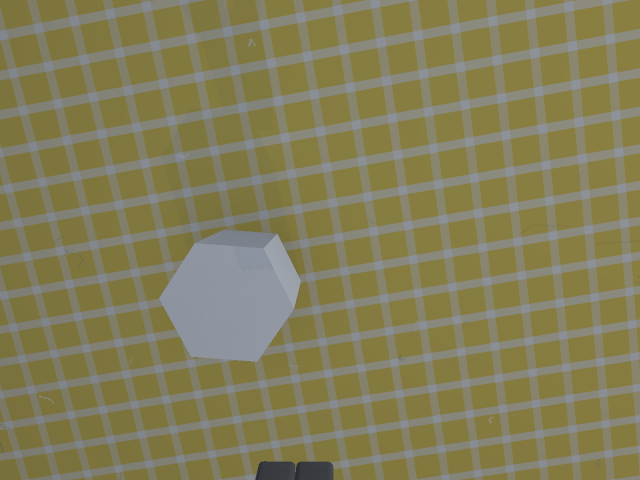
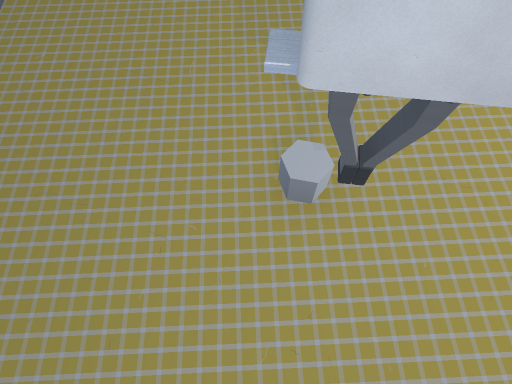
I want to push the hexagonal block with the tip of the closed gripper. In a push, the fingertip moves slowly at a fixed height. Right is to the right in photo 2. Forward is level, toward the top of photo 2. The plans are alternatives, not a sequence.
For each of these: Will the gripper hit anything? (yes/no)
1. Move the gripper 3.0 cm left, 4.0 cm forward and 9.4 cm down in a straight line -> yes
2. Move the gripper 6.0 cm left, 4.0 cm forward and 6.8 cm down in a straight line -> yes
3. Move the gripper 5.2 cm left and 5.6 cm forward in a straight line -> no
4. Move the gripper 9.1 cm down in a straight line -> yes
